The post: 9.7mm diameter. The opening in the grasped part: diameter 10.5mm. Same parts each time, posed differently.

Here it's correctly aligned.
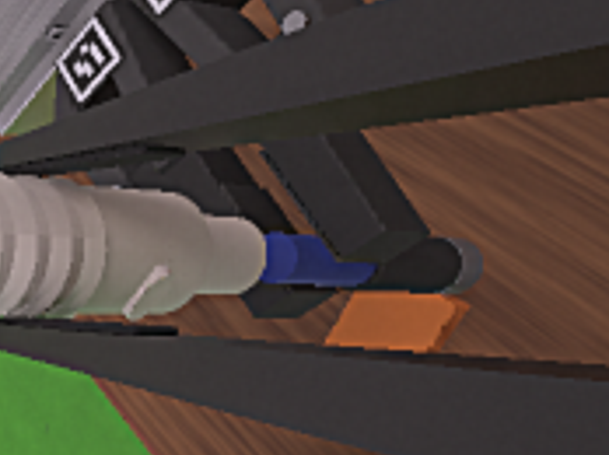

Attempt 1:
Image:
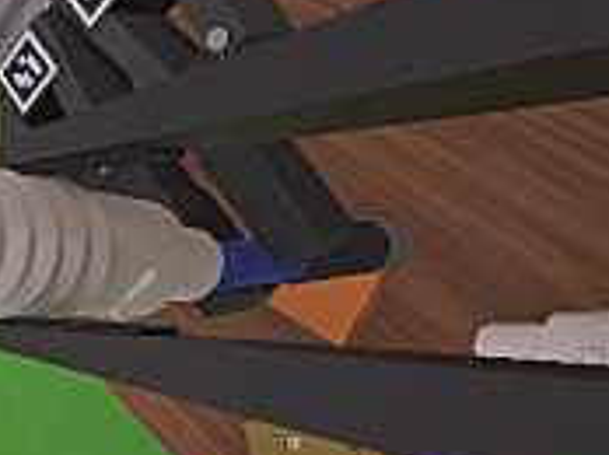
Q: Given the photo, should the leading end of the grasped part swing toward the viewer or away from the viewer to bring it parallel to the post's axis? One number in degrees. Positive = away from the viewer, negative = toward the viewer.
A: -9
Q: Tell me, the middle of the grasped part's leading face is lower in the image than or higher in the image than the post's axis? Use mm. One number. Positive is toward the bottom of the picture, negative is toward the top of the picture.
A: -1.1
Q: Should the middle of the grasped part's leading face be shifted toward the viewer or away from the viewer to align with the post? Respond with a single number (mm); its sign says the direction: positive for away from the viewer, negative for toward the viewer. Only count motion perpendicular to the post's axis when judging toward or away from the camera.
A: 0.9
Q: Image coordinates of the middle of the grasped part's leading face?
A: (186, 264)

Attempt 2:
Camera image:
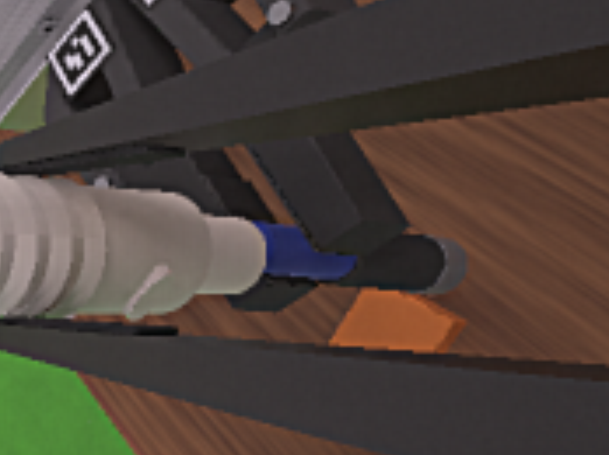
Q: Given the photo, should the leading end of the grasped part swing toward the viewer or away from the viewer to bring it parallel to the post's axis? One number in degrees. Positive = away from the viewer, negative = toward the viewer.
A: -1
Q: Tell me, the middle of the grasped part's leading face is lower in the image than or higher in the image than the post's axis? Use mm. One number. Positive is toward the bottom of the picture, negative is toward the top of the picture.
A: 2.2
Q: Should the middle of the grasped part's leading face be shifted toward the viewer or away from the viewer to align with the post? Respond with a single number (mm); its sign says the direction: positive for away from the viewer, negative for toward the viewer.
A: 1.2
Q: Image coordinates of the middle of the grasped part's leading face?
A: (230, 256)

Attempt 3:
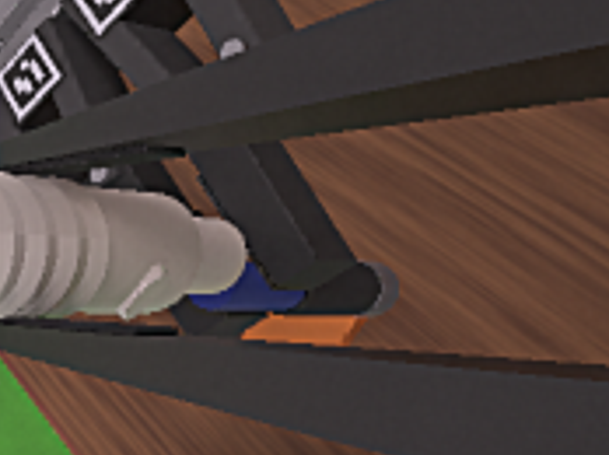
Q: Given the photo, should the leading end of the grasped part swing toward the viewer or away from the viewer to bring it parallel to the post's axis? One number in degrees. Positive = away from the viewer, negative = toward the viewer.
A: 0
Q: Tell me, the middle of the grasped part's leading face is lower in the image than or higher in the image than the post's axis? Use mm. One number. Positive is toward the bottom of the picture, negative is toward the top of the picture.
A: -5.5
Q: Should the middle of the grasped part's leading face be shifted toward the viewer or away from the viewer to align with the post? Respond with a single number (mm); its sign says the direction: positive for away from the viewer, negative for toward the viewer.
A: 0.4
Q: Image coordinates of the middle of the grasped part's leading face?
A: (209, 256)

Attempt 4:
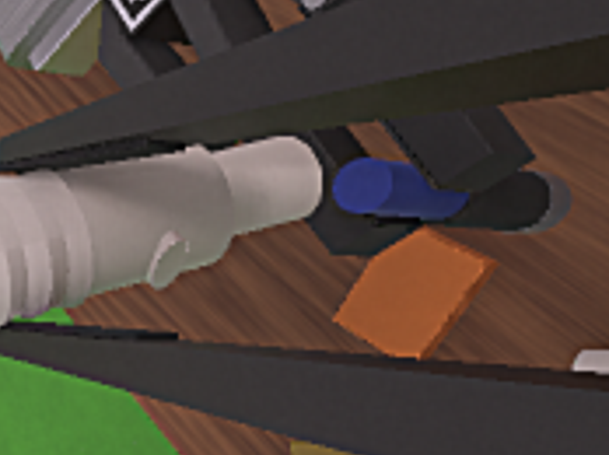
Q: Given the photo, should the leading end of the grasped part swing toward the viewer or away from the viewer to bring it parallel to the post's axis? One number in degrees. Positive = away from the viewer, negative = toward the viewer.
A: 15
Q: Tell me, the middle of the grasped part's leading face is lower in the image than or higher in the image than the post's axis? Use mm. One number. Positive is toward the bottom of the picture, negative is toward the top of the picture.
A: -0.1
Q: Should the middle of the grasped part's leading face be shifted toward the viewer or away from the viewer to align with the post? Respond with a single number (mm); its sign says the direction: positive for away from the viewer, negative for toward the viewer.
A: -1.7
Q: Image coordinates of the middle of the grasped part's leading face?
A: (289, 177)

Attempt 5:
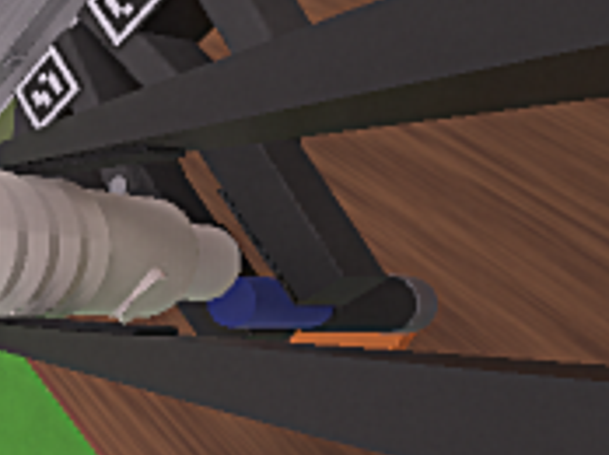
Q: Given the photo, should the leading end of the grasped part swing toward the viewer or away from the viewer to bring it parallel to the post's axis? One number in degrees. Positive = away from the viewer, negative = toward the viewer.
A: -4
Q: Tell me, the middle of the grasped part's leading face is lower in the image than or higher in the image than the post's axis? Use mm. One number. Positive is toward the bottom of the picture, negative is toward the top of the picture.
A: -7.1
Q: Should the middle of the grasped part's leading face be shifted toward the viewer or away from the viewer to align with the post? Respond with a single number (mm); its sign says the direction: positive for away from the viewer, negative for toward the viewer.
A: -5.6
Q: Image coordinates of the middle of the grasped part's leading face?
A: (203, 263)

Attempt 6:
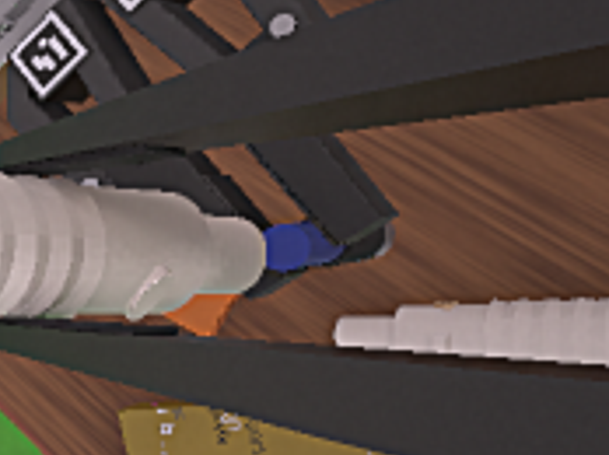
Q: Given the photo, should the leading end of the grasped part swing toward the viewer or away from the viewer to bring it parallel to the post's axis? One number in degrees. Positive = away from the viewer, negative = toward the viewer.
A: 17
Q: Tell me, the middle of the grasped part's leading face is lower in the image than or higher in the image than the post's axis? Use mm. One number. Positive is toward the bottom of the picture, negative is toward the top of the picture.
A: 0.1
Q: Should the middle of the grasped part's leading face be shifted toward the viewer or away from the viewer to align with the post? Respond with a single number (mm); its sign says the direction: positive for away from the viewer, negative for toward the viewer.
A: -0.1
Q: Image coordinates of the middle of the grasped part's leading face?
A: (230, 256)

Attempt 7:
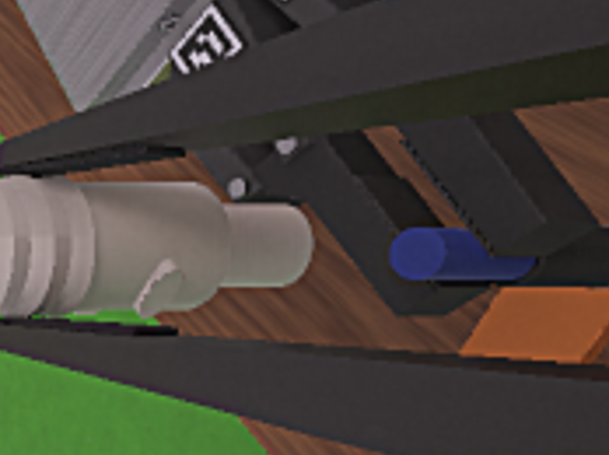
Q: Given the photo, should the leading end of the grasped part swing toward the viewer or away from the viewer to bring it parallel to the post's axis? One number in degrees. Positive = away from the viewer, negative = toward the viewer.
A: 7
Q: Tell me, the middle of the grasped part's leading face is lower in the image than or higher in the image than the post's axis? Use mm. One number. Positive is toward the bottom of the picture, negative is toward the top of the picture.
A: -0.8
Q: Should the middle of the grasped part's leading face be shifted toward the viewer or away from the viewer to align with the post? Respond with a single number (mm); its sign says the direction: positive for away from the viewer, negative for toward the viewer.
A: -1.8
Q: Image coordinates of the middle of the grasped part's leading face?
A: (279, 245)
